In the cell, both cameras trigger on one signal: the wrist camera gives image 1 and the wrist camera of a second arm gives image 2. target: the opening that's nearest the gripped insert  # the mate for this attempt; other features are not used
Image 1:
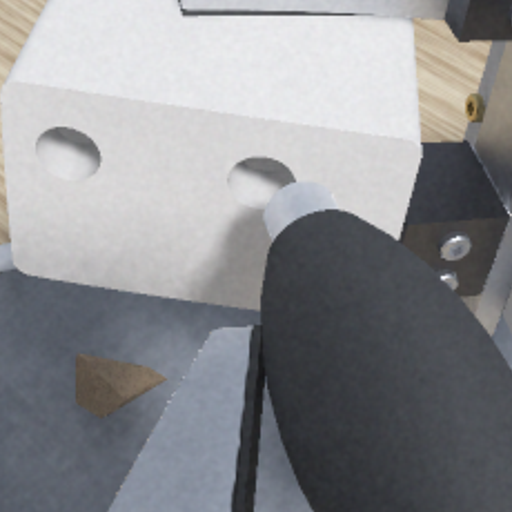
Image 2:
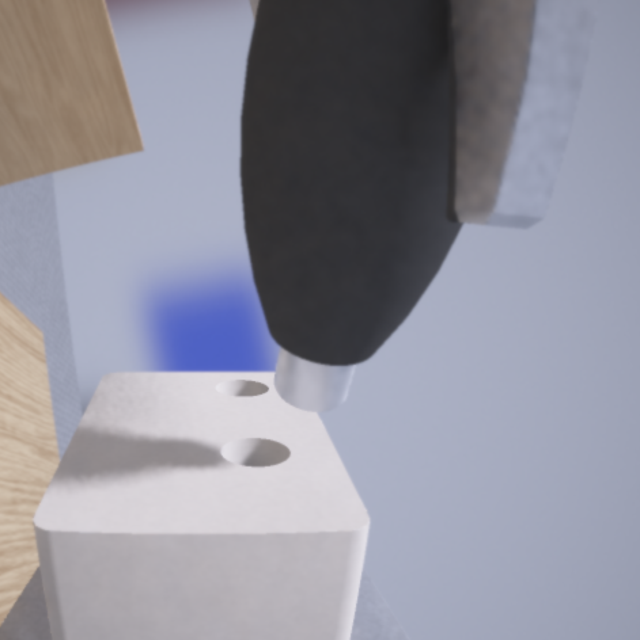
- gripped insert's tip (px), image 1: (298, 208)
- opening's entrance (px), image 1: (261, 183)
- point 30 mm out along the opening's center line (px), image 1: (234, 408)
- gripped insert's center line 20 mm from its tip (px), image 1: (369, 354)
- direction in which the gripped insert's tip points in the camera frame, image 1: [-0.37, -0.53, 0.76]
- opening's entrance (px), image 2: (255, 451)
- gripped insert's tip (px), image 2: (310, 388)
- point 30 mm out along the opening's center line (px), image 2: (262, 161)
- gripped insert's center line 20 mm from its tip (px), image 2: (352, 193)
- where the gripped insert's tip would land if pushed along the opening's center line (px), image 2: (304, 466)
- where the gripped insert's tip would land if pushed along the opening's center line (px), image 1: (302, 155)
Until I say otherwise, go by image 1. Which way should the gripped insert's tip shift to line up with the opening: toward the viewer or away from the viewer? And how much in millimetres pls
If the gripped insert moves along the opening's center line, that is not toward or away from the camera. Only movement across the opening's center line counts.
5 mm away
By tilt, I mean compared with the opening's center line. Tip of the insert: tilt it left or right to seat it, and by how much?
Right by 20°
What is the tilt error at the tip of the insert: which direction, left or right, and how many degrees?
Left, 20°
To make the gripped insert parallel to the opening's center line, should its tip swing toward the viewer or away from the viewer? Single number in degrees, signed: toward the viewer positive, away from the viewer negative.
+4
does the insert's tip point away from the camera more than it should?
yes
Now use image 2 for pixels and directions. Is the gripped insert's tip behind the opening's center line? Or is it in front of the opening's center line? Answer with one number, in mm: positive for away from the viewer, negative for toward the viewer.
-3
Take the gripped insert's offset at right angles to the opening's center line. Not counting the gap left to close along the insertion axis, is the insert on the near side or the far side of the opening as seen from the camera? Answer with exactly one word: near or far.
near
